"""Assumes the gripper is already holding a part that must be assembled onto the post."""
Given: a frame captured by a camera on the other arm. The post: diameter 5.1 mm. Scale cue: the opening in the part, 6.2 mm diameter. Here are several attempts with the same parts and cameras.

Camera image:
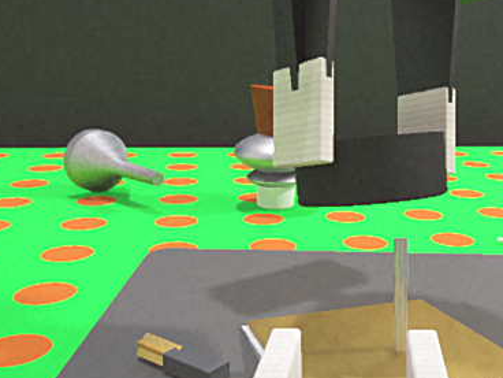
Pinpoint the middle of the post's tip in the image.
(401, 239)

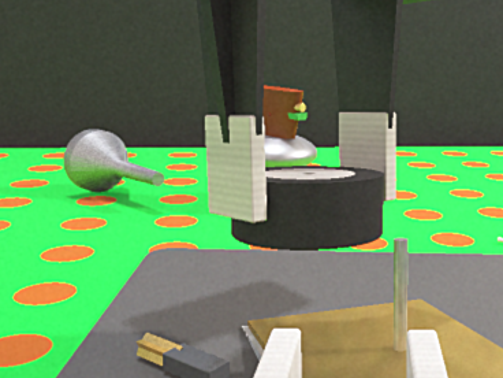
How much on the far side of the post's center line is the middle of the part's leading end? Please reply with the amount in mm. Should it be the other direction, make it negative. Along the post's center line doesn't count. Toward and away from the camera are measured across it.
0.1
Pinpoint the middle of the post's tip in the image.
(401, 239)

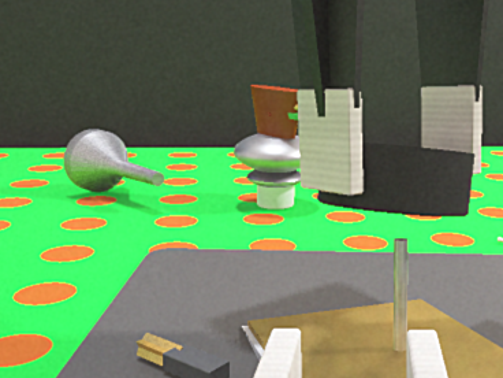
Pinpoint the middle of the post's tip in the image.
(401, 239)
